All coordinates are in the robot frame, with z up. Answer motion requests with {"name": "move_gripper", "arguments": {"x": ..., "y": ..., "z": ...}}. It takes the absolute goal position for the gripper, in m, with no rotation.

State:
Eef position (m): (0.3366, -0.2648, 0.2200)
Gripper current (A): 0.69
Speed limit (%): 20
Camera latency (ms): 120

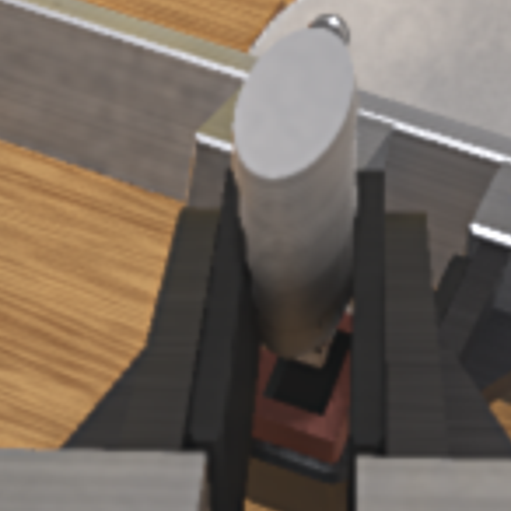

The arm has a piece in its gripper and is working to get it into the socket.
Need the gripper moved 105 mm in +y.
{"name": "move_gripper", "arguments": {"x": 0.3366, "y": -0.1598, "z": 0.2200}}
